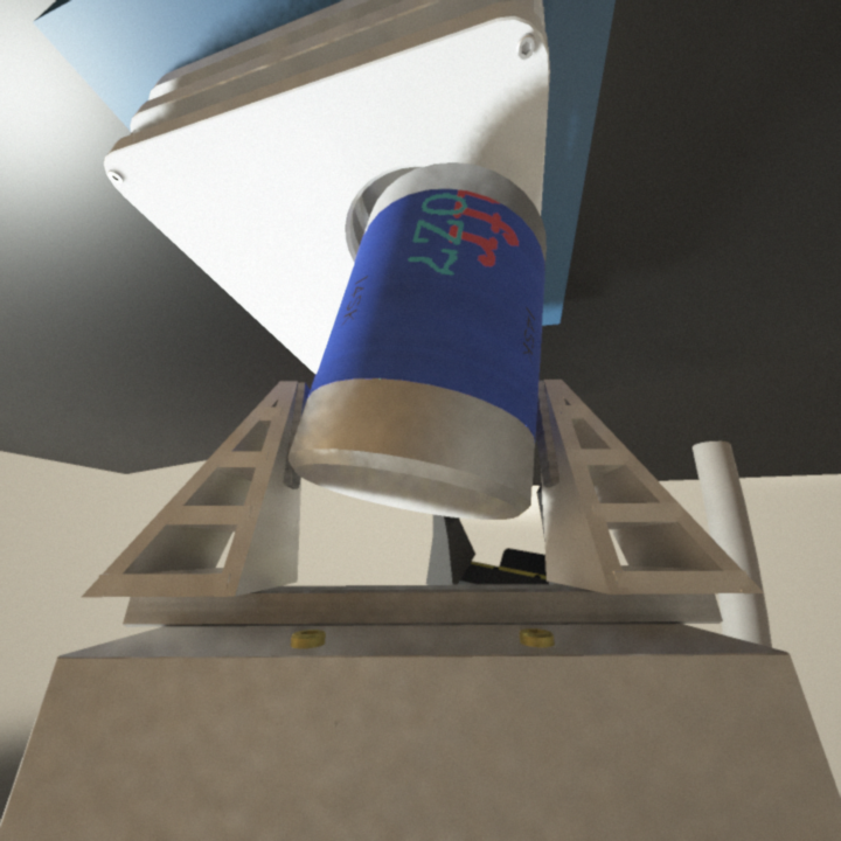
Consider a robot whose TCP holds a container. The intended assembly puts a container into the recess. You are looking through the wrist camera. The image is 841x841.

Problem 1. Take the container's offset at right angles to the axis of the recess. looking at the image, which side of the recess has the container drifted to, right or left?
right
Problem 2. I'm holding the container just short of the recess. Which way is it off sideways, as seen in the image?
Right.
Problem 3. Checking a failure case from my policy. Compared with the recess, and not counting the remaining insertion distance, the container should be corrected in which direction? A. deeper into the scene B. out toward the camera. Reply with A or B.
A
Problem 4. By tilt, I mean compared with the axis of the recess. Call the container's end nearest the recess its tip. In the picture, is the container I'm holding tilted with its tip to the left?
No
